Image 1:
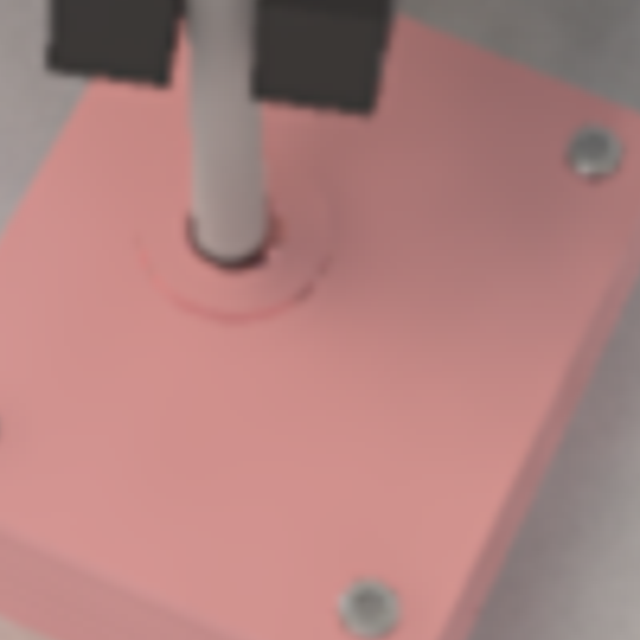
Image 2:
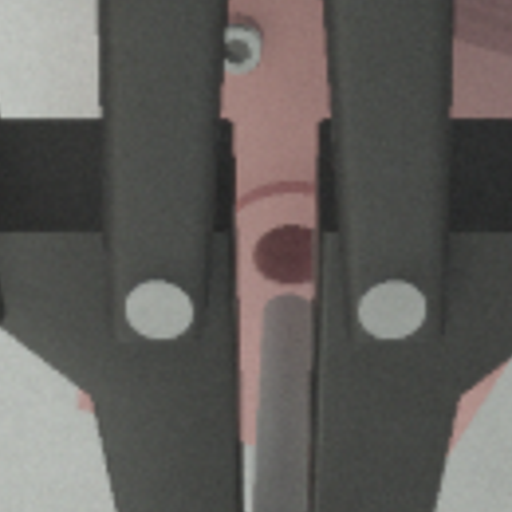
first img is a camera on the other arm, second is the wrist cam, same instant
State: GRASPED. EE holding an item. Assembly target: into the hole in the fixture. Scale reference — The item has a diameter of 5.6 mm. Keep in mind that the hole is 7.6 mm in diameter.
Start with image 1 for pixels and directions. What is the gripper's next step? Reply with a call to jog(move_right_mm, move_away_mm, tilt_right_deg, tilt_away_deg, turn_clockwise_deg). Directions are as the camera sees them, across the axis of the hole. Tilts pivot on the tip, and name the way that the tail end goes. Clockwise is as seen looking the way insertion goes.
jog(0.5, 2.7, 2, -1, 0)
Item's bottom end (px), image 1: [229, 228]
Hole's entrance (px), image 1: [235, 227]
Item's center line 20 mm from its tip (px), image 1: [226, 91]
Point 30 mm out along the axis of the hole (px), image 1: [248, 26]
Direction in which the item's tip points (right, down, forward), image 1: [0.03, 0.60, 0.80]
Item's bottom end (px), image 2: [289, 314]
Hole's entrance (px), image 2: [291, 257]
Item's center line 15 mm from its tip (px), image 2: [283, 439]
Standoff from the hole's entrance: 4.5 mm
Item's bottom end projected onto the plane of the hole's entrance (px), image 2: [289, 277]
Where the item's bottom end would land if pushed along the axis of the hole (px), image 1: [227, 256]
